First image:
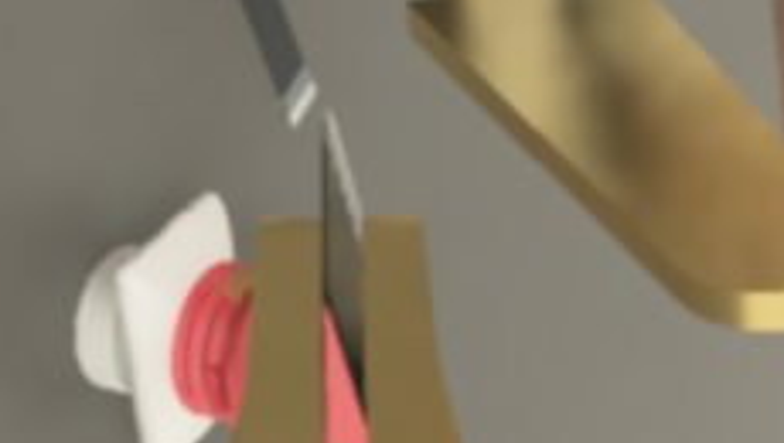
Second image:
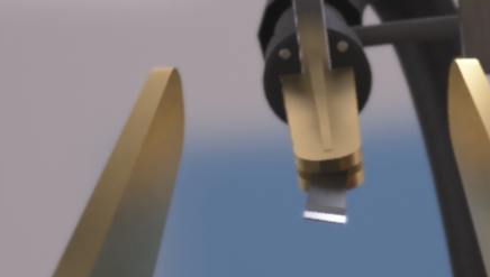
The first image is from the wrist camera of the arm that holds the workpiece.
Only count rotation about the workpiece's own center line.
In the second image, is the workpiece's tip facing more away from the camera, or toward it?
Toward
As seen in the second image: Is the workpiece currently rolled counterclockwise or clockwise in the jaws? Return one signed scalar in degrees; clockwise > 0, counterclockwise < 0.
14
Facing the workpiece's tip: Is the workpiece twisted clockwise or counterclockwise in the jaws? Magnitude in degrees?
Clockwise, 14°
